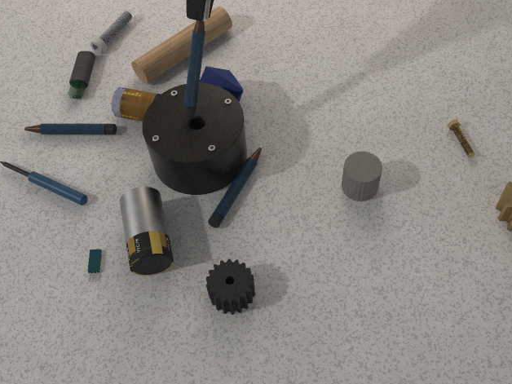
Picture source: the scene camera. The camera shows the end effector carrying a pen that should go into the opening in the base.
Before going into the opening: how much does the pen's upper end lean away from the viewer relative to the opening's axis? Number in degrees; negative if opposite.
27

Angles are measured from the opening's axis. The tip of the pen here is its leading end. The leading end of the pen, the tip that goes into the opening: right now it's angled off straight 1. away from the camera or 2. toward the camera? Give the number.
2

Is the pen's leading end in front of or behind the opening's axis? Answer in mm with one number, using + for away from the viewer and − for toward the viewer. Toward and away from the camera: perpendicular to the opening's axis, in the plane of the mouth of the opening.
5.2

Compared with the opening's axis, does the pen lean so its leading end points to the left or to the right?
left
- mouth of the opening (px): [196, 122]
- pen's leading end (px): [189, 114]
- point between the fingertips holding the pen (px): [198, 18]
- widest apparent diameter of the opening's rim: 15 px
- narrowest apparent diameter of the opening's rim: 12 px
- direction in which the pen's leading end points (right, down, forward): [-0.15, 0.87, 0.47]
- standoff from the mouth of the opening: 5.0 mm
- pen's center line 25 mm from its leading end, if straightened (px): [184, 93]
